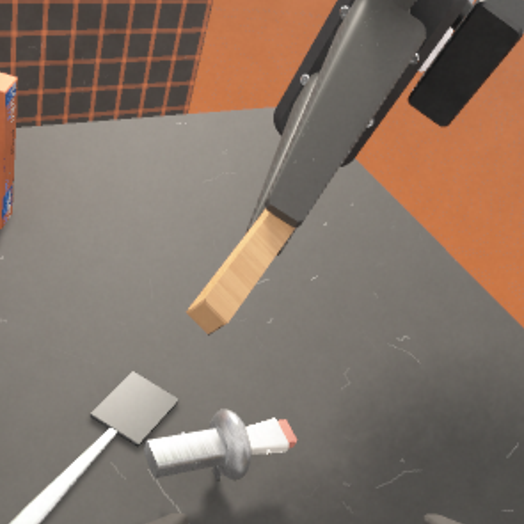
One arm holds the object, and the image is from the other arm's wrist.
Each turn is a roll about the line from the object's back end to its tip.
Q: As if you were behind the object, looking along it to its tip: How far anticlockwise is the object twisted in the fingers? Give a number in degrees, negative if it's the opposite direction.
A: 14
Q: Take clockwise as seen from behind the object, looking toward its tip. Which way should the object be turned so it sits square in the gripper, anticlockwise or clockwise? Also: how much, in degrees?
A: 14 degrees clockwise
